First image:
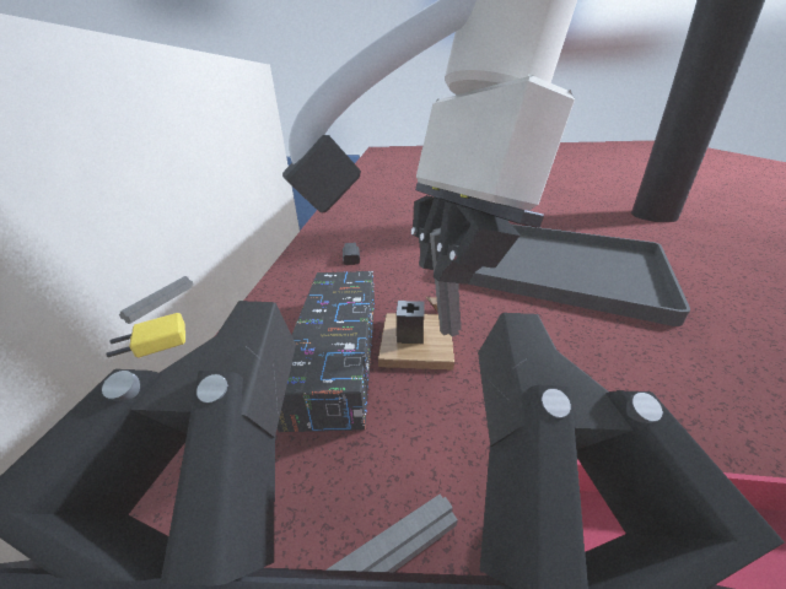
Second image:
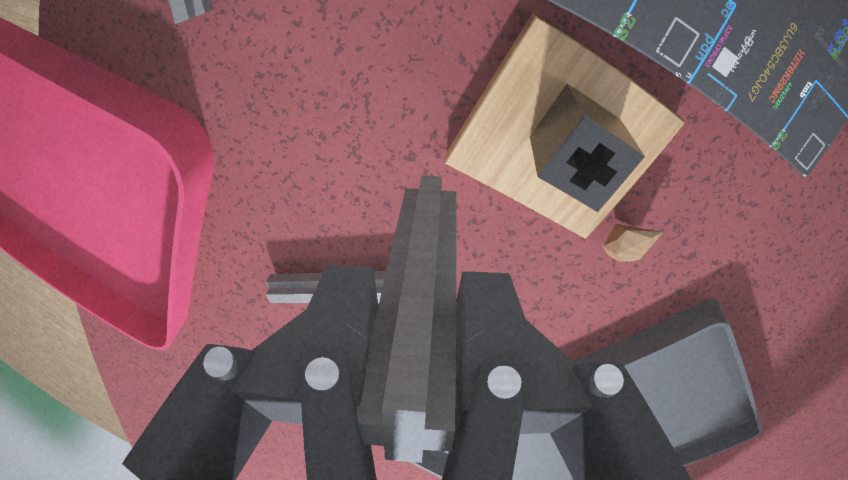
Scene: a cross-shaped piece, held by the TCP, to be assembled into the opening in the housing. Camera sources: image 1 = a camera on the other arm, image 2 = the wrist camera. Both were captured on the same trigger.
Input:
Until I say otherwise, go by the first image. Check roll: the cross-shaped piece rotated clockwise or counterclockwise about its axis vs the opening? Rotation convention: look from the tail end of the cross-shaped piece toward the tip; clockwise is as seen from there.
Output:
Counterclockwise

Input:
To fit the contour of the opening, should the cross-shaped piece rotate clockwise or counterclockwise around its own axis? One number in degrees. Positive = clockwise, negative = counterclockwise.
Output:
25

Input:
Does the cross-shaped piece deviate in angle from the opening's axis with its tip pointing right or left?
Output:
Right

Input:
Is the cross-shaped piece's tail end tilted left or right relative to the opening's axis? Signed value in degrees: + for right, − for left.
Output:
-7

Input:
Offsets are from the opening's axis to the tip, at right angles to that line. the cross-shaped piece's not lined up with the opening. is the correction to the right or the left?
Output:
to the left

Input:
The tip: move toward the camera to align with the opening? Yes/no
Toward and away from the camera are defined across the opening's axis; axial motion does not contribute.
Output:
No

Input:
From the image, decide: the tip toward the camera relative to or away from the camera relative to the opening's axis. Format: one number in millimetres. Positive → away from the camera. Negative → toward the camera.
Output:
-32.1
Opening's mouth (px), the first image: (410, 308)
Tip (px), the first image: (450, 330)
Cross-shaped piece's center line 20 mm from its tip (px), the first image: (448, 305)
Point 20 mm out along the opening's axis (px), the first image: (410, 285)
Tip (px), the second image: (430, 199)
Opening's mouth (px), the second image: (592, 167)
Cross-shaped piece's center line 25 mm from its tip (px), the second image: (424, 251)
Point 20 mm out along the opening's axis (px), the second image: (609, 209)
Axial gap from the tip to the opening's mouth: 4.7 mm
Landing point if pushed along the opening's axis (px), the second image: (432, 189)
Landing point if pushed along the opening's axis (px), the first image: (450, 336)

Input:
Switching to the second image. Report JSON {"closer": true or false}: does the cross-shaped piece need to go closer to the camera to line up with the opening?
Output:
{"closer": true}
